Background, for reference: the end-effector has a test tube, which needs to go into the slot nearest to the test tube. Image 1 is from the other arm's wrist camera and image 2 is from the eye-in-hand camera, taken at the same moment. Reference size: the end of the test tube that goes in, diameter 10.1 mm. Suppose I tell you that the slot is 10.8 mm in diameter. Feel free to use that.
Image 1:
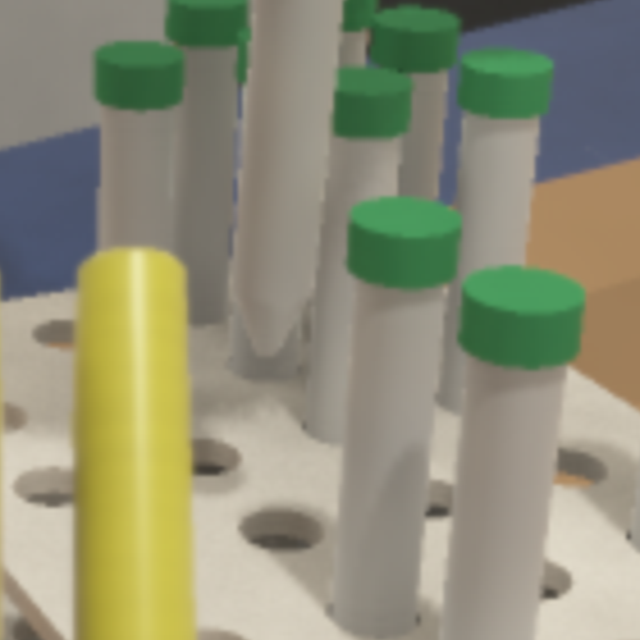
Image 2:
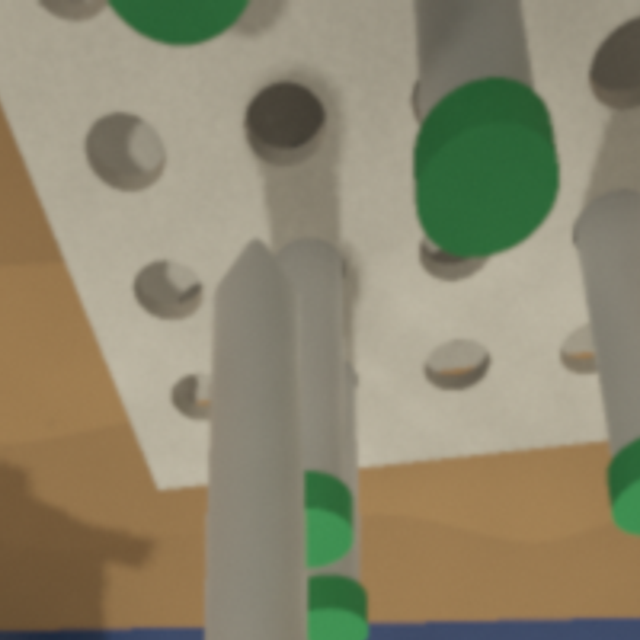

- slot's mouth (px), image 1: (281, 530)
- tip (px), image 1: (265, 352)
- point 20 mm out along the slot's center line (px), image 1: (290, 386)
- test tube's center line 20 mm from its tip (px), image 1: (280, 199)
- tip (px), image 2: (256, 248)
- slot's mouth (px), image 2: (285, 125)
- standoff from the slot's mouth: 24.5 mm
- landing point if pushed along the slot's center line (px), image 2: (261, 119)
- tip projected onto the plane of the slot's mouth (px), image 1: (256, 530)

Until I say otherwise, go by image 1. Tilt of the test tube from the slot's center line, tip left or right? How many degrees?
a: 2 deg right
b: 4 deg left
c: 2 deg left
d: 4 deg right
c

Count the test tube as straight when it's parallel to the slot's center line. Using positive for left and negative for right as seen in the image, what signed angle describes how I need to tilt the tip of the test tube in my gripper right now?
-2°

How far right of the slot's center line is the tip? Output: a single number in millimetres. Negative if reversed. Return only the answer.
-3.2

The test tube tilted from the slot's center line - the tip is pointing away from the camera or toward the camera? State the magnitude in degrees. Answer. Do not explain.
1 deg away

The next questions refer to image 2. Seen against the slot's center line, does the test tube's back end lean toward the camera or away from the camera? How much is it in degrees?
1 deg away
